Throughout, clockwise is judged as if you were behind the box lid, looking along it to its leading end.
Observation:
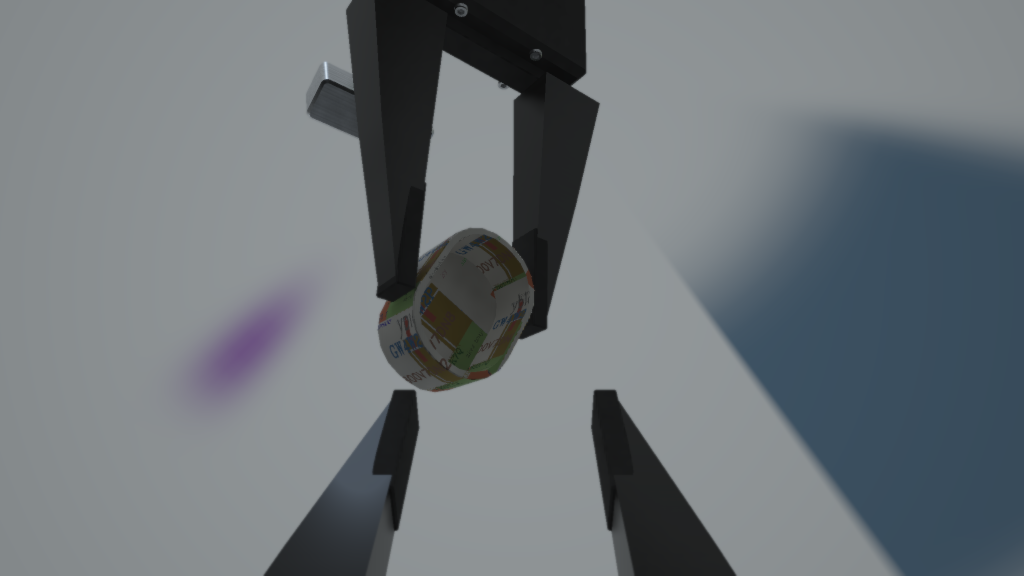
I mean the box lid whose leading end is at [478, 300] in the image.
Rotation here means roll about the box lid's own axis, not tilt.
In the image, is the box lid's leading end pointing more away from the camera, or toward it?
Toward
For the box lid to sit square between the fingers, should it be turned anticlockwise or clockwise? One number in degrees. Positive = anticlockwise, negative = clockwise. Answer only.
-26
